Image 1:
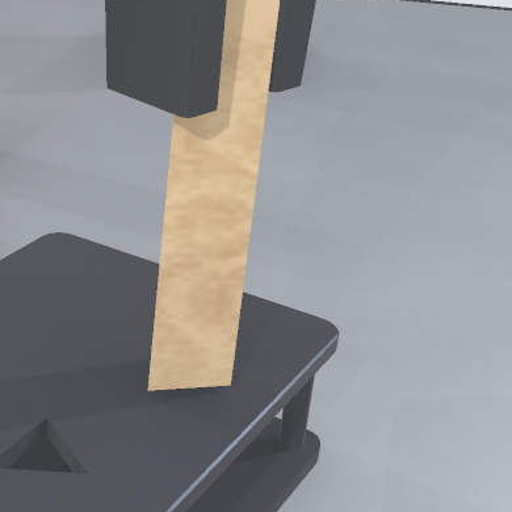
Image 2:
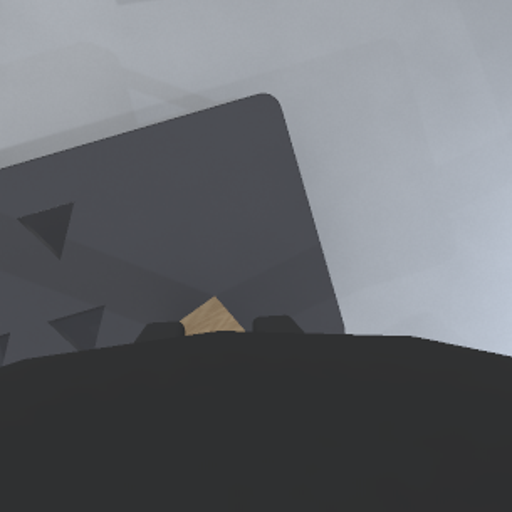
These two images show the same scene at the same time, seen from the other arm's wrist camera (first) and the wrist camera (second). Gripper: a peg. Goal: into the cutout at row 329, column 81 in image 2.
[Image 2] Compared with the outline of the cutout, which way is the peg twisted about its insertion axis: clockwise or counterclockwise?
It's twisted counterclockwise.
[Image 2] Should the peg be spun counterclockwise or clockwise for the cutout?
Clockwise
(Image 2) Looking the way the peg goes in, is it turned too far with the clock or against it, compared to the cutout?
Against it
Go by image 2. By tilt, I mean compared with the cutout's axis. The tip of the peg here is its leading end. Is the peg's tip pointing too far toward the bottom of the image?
Yes
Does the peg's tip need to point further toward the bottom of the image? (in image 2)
No
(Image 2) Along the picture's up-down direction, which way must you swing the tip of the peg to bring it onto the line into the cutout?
Upward
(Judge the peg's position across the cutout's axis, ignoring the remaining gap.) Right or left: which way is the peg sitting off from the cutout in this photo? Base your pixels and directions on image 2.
right
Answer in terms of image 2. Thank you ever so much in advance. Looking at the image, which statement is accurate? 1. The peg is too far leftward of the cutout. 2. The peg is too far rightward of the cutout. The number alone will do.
2
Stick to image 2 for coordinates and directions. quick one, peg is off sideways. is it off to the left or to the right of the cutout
to the right
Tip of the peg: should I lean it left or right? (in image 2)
Right.
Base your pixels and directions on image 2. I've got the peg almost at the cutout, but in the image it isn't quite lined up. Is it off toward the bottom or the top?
top
